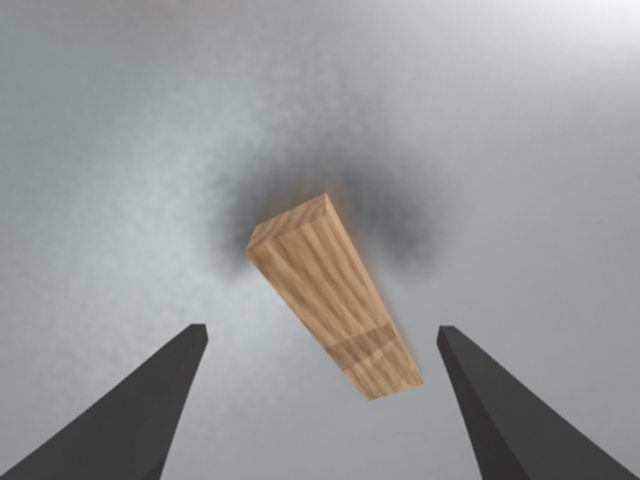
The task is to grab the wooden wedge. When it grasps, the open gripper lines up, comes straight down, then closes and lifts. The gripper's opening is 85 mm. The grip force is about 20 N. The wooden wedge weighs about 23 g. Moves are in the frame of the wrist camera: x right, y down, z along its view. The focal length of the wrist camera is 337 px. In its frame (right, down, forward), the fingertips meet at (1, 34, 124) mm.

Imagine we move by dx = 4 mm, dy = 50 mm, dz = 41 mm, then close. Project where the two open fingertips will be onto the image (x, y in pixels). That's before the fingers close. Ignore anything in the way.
(243, 410) and (416, 411)

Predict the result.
The fingers miss it, and close on air.

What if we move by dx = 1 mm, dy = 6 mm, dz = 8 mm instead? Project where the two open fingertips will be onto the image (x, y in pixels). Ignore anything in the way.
(216, 340) and (433, 342)

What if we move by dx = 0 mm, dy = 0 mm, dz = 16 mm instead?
(219, 320) and (424, 322)

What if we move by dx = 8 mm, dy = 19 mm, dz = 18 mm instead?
(240, 363) and (442, 365)

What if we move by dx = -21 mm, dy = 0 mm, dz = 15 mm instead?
(167, 321) and (373, 323)

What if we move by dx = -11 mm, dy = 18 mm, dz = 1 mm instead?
(178, 378) and (408, 381)
